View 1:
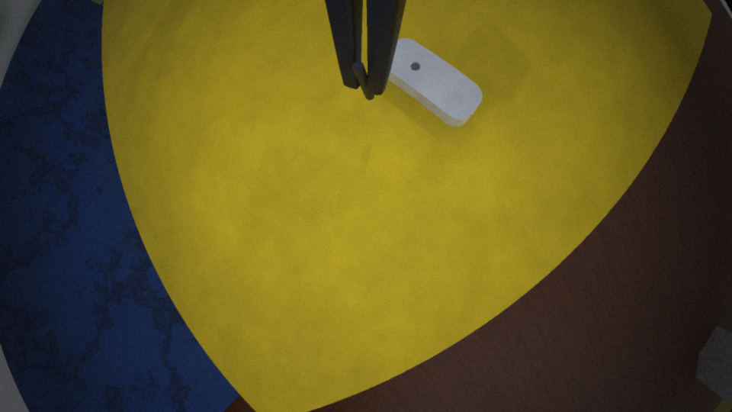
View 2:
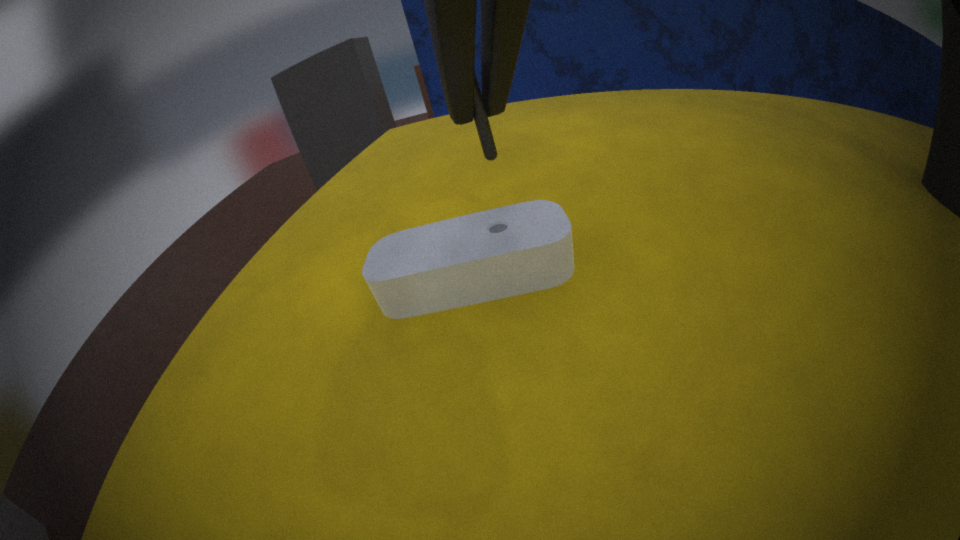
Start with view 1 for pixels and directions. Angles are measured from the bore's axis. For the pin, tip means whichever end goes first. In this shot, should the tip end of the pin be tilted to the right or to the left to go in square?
It should be tilted to the right.
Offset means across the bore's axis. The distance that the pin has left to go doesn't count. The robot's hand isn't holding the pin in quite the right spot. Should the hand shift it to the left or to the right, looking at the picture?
It should shift it to the right.
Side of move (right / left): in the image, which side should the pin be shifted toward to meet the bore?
Right
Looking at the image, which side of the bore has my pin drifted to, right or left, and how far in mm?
Left, 28 mm
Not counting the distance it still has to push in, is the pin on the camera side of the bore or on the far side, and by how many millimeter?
On the camera side, 19 mm.
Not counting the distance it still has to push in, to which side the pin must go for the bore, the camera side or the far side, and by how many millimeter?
To the far side, 19 mm.
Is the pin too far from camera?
No
